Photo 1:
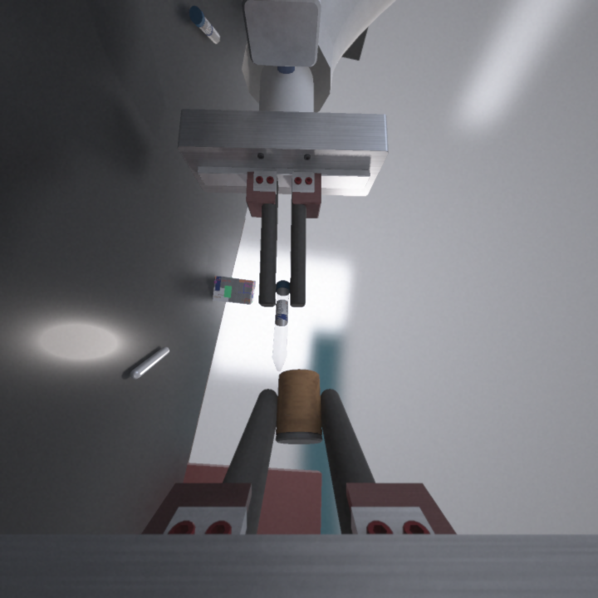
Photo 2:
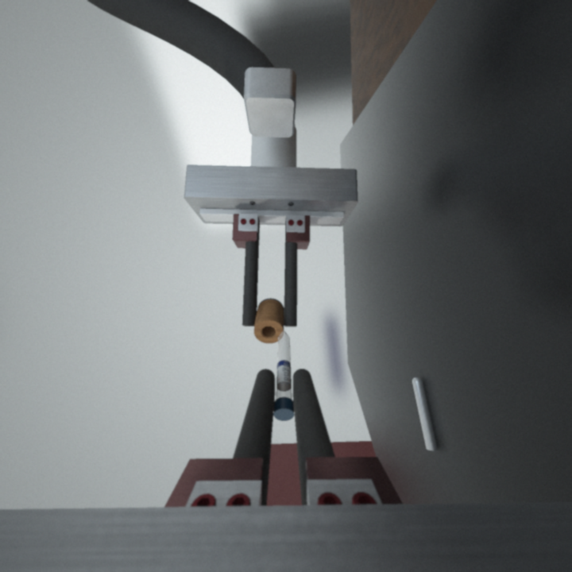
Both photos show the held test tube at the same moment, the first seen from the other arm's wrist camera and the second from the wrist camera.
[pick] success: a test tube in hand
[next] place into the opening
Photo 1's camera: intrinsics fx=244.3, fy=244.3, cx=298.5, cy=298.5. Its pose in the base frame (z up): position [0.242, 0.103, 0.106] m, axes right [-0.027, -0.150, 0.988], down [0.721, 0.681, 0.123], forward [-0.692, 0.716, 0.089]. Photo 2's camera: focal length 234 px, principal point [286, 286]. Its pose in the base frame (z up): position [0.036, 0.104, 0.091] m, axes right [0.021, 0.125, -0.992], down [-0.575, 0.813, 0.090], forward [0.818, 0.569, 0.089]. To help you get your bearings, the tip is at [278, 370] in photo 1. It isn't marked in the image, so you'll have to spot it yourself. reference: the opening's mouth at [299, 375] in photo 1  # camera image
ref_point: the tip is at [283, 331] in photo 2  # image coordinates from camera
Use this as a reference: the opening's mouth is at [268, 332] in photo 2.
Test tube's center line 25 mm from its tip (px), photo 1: [280, 334]
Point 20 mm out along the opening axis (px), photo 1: [299, 346]
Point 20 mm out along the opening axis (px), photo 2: [267, 349]
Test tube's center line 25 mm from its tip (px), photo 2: [283, 354]
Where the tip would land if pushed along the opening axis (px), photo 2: [283, 330]
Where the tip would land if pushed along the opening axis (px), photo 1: [278, 374]

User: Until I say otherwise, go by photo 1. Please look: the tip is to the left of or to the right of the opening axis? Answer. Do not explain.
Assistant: Left

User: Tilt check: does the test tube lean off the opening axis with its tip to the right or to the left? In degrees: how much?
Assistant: 0 deg

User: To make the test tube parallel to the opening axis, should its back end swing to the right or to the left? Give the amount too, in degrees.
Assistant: 0 deg

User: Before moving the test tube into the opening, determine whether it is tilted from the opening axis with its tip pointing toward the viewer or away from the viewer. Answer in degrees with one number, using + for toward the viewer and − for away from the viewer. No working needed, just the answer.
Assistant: 2

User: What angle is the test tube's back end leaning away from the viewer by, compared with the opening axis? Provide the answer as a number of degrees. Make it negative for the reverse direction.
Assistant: 2

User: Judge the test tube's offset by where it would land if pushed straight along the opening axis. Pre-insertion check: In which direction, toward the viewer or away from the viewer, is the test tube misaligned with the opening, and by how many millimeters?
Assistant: Toward the viewer, 1.9 mm

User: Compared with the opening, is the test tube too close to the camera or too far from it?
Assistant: Too close
